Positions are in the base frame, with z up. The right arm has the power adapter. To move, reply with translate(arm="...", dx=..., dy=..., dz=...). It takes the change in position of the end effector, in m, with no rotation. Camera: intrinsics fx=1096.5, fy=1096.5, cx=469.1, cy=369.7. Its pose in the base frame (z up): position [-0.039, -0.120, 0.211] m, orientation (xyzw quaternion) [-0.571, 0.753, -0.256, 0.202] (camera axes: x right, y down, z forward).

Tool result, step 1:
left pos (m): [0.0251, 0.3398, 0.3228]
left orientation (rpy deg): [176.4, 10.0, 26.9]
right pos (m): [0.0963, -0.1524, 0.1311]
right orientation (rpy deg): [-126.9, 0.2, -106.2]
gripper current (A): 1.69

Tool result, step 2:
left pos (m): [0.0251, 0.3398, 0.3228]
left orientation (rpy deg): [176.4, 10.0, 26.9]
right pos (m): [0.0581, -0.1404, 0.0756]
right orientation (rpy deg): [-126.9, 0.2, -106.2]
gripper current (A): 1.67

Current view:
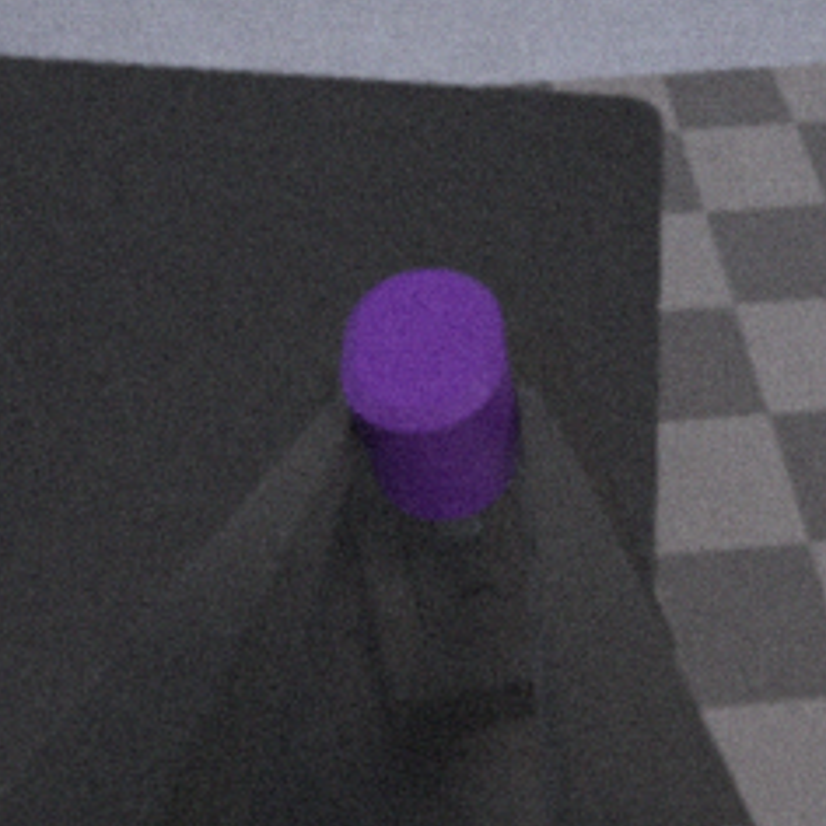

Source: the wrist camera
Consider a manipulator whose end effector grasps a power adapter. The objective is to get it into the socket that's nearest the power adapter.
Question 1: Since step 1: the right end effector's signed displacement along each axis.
[-0.0382, 0.0120, -0.0555]
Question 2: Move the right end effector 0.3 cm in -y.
translate(arm="right", dx=0.0000, dy=-0.0030, dz=0.0000)
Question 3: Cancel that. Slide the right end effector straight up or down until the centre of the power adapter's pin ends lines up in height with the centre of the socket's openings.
translate(arm="right", dx=0.0000, dy=0.0000, dz=-0.0328)
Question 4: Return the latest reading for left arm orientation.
[176.4, 10.0, 26.9]
